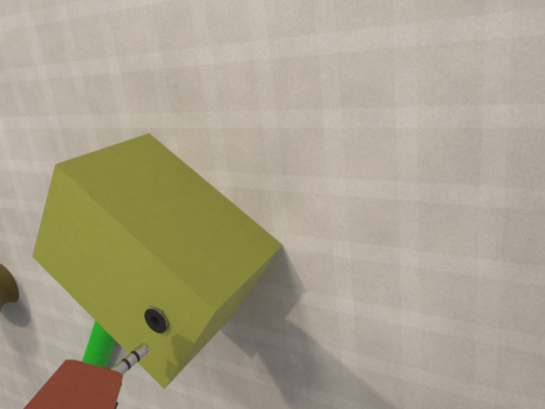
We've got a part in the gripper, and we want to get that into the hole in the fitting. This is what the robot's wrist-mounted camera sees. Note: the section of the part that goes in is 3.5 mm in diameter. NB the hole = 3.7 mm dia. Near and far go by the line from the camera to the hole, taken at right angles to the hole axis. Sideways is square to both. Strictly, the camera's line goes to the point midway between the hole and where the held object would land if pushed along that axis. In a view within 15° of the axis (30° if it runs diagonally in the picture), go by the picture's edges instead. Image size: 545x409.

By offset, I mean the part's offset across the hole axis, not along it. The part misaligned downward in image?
Yes
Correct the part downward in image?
No
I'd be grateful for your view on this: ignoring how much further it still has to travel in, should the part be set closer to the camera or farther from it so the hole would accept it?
farther
